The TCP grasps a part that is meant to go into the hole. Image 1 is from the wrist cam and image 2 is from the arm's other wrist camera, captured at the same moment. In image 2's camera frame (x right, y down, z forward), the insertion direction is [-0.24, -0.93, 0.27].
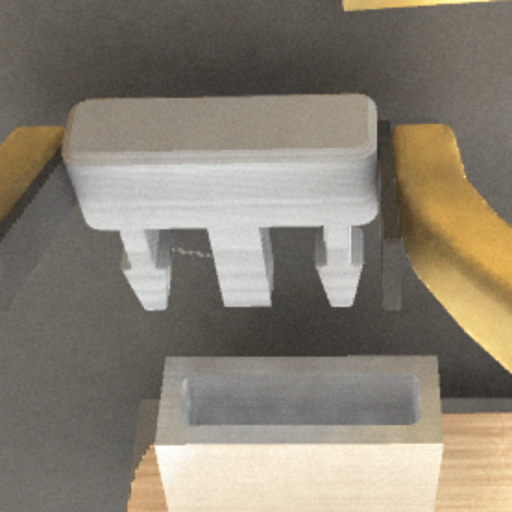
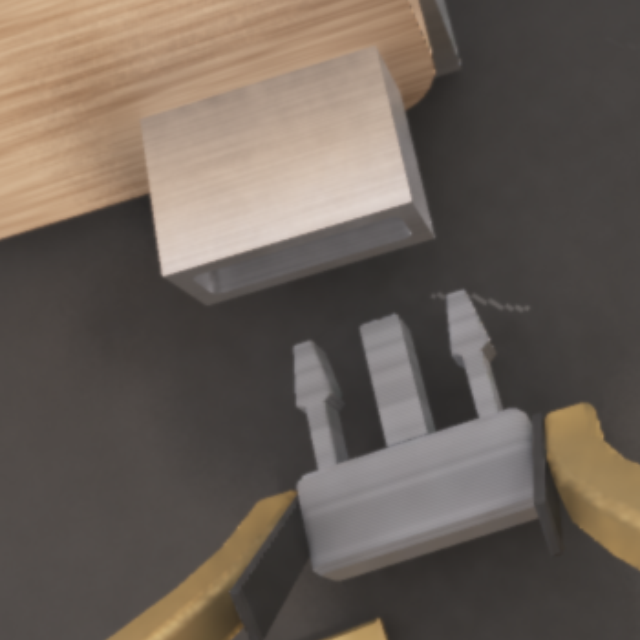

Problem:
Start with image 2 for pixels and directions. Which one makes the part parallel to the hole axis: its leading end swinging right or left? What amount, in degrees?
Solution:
right, 1°

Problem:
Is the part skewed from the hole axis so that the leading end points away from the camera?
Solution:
yes

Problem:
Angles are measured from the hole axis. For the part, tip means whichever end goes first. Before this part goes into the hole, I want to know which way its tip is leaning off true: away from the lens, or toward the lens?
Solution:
Away from the lens

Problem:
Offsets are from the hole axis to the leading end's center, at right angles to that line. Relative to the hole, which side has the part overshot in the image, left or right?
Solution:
Right

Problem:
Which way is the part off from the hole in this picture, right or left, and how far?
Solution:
Right, 9.5 mm

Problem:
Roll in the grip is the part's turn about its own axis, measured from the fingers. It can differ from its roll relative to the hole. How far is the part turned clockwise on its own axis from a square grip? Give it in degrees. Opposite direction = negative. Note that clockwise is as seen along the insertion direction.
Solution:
0

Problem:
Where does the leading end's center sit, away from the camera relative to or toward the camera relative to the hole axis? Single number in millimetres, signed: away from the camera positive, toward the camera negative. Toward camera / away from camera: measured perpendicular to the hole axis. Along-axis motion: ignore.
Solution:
+8.8

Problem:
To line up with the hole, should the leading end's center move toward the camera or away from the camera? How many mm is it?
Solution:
toward, 8.8 mm

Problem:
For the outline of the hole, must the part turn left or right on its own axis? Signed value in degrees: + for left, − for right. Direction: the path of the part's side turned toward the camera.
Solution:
0
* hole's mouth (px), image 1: (300, 399)
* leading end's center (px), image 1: (249, 286)
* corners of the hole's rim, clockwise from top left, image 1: (183, 374), (418, 373), (421, 424), (177, 425)
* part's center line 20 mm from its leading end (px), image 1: (234, 200)
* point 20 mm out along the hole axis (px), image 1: (298, 312)
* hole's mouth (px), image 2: (303, 256)
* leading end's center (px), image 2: (384, 326)
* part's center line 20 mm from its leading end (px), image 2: (413, 446)
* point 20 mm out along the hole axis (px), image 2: (328, 385)
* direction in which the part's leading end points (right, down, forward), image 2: [-0.27, -0.90, 0.35]
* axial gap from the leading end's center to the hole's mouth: 9.4 mm
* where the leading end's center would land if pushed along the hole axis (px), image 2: (372, 270)
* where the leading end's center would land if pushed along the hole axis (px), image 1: (252, 326)

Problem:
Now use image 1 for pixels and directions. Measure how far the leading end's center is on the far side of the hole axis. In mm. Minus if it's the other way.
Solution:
+11.5

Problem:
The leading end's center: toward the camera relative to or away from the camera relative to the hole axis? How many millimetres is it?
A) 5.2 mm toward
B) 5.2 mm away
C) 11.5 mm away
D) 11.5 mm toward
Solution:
C

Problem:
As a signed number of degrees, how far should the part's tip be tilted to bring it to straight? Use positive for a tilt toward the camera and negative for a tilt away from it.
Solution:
+4°

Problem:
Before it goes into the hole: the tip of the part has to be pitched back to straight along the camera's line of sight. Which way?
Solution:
Toward the lens
